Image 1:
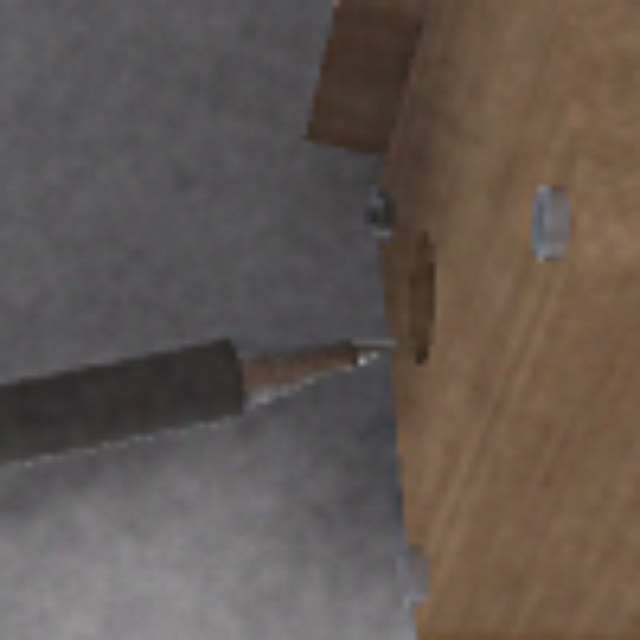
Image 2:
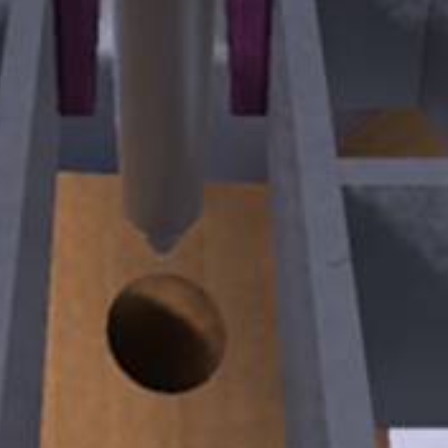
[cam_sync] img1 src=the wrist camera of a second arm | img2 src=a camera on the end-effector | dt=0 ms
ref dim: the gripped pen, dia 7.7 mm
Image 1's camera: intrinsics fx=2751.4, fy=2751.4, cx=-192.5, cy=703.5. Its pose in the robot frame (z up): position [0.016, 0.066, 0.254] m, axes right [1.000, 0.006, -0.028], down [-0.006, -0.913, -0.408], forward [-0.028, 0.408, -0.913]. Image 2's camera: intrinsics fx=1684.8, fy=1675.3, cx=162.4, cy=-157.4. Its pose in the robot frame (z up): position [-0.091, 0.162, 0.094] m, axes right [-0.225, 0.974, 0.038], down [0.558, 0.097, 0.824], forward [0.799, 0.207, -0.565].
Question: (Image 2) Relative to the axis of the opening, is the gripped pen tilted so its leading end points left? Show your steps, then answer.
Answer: Leading end at (162, 256)
30 mm back along its center line: (162, 131)
If it were straight, that would be at (243, 128)
The difference has a component of 78.8 px left
At about 11.65 px/mm, that's 78.8 / 11.65 = 6.8 mm
Its back end leans asin(6.8 / 30) = 13° that way, so its leading end points right
=> No
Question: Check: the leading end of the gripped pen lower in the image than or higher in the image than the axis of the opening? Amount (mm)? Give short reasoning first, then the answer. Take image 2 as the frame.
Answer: Leading end at (162, 256), opening at (166, 332)
Gap along the axis ≈ 1.3 mm
Pushed straight in, it lands at (160, 261)
Its miss has a component of 70.5 px up in the image
Scale that way ≈ 9.93 px/mm
Offset = 70.5 / 9.93 = 7.1 mm
=> 7.1 mm higher
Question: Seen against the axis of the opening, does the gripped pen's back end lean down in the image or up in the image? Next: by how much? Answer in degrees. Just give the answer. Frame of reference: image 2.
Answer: 1° down
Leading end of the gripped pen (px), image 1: (394, 344)
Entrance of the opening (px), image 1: (421, 299)
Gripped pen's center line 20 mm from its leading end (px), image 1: (186, 387)
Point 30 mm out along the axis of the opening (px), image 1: (88, 302)
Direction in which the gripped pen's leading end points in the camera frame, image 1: [0.98, -0.21, 0.07]
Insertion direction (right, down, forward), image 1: [1.00, -0.01, -0.03]
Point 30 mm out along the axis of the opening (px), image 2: (249, 214)
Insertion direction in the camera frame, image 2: [-0.23, 0.56, 0.80]
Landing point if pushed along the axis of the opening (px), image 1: (408, 344)
